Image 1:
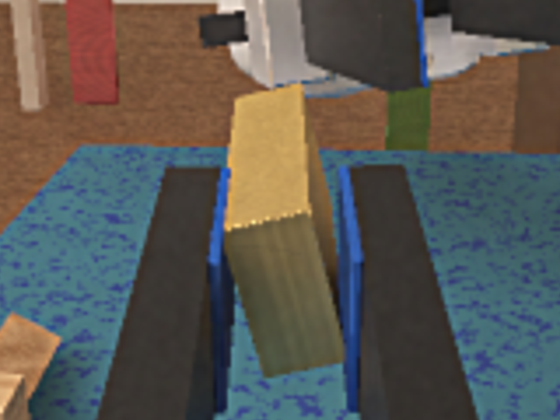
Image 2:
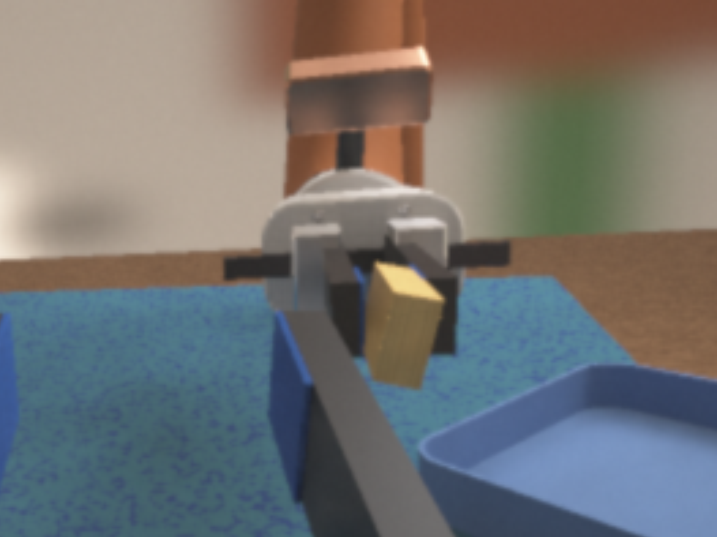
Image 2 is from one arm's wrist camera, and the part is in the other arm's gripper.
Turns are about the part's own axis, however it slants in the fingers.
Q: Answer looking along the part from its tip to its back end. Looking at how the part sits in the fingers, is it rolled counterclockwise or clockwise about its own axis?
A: clockwise
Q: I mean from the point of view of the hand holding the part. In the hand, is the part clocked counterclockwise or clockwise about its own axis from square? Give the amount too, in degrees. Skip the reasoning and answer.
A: counterclockwise, 13°
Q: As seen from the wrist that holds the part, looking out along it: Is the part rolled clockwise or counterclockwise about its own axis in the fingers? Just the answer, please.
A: counterclockwise
